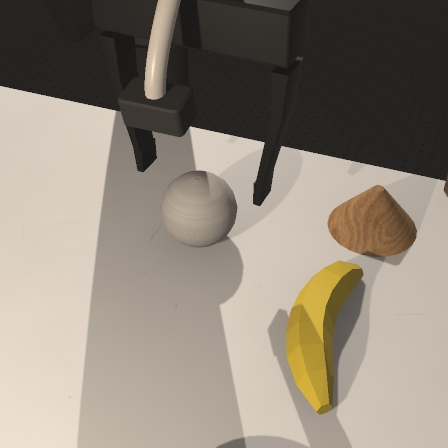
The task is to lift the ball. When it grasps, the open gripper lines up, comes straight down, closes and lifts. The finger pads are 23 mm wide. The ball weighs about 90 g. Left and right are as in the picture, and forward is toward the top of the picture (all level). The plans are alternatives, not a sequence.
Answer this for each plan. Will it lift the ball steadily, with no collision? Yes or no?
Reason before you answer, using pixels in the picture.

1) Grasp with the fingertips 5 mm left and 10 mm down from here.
Open fingertips: (145, 175) and (252, 206)
Their height above the table: 55 mm
Way in: clear.
The fingers overlap it by 11 mm from their tips.
They meet a corner or a slope.
That's too steep for friction to hold.
Answer: No

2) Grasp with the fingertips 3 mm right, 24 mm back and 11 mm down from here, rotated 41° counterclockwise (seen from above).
Open fingertips: (145, 220) and (265, 198)
Their height above the table: 55 mm
Way in: clear.
The fingers overlap it by 6 mm from their tips.
They meet a corner or a slope.
That's too steep for friction to hold.
Answer: No

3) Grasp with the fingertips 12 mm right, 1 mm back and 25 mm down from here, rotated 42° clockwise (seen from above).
Open fingertips: (196, 172) and (241, 240)
Their height above the table: 41 mm
Way in: clear.
The fingers overlap it by 25 mm from their tips.
Width at the pads: 62 mm
Once gripped, the pads press on it about 15° from head-on.
Weight: about 90 g
Center of mass: (198, 209), 13 mm horizontally from the middle of where it's gripped
The pads can hold that.
Answer: Yes

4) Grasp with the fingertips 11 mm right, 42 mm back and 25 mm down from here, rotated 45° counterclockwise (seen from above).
Open fingertips: (155, 251) and (272, 222)
Their height above the table: 41 mm
Way in: clear.
Between the pads: nothing. They close 4 mm to the side of it.
Answer: No

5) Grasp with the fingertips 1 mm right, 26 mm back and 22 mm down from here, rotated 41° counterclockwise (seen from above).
Open fingertips: (143, 232) and (261, 209)
Their height above the table: 43 mm
Way in: clear.
The fingers overlap it by 17 mm from their tips.
They meet a corner or a slope.
That's too steep for friction to hold.
Answer: No

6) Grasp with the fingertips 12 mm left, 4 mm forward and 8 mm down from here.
Open fingertips: (138, 170) and (243, 200)
Their height above the table: 58 mm
Way in: clear.
The fingers overlap it by 8 mm from their tips.
They meet a corner or a slope.
That's too steep for friction to hold.
Answer: No
